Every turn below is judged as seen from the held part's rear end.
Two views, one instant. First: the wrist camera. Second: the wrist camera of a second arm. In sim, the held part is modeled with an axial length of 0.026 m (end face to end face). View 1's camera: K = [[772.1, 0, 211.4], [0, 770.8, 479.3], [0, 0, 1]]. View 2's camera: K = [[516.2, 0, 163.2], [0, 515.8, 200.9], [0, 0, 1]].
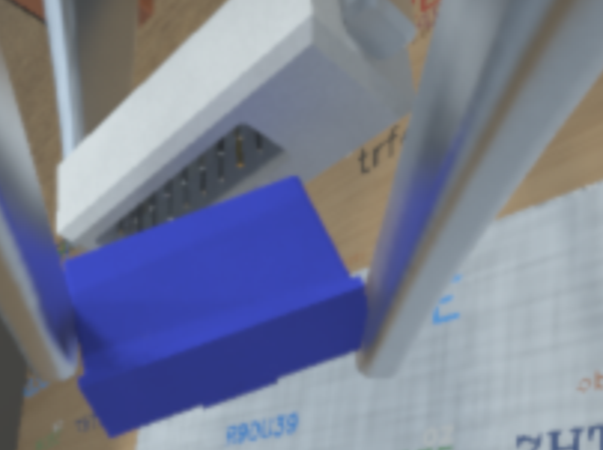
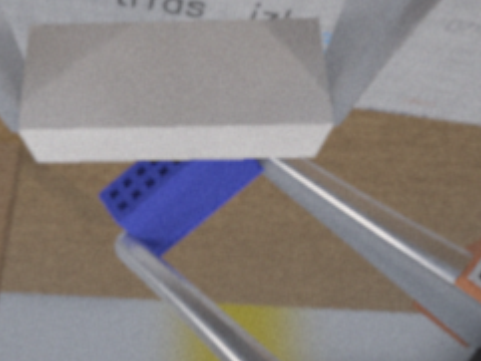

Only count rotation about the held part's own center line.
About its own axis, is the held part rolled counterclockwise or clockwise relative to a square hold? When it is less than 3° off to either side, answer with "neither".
counterclockwise
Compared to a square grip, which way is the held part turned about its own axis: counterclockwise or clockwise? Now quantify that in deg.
counterclockwise, 14°
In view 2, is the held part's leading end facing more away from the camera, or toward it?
toward
